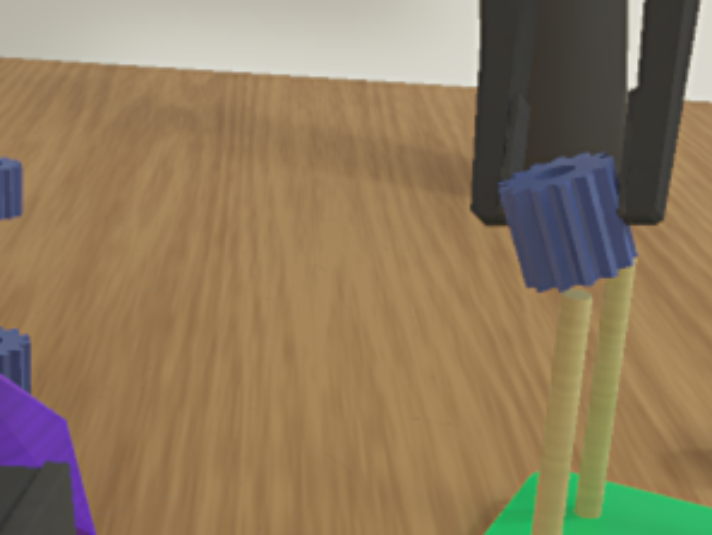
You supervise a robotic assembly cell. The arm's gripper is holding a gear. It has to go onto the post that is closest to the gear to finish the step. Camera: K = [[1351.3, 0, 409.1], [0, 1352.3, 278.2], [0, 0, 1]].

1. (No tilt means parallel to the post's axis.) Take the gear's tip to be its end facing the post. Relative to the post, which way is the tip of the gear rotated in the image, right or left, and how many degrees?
Right, 21 degrees
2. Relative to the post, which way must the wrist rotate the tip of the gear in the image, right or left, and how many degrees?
Left, 21 degrees
